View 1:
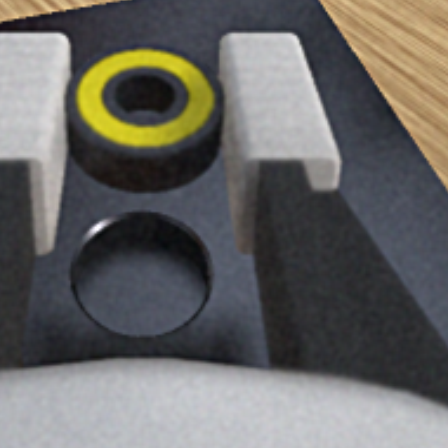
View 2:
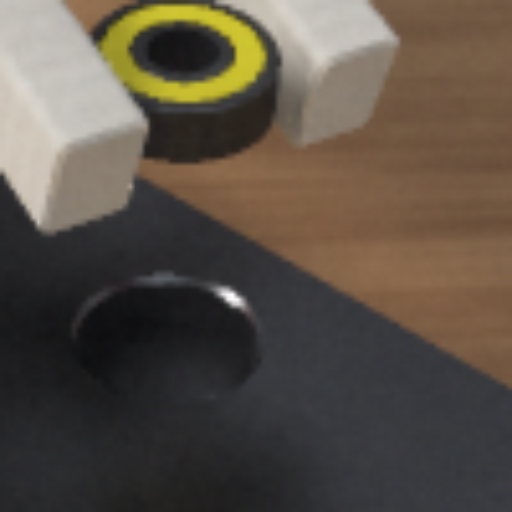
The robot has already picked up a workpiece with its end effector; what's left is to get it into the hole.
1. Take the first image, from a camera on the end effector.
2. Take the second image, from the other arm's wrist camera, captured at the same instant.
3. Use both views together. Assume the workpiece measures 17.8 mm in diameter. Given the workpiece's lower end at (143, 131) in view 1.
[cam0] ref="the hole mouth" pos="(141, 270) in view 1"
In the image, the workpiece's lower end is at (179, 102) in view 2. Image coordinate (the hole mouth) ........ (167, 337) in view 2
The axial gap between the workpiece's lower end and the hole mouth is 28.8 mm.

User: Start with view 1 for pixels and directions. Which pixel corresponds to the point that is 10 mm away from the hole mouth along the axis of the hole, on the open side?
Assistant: (142, 228)
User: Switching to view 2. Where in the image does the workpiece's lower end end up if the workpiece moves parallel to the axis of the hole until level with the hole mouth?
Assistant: (167, 337)
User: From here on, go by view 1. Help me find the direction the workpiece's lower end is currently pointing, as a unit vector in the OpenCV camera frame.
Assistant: [-0.02, 0.77, 0.64]
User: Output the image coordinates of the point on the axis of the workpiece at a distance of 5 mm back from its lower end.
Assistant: (144, 100)
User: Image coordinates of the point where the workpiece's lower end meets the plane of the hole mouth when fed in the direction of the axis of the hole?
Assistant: (141, 270)
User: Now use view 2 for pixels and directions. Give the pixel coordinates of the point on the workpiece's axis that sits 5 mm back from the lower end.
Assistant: (182, 58)
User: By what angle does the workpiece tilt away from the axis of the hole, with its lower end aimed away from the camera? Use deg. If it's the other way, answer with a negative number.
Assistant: 2.1
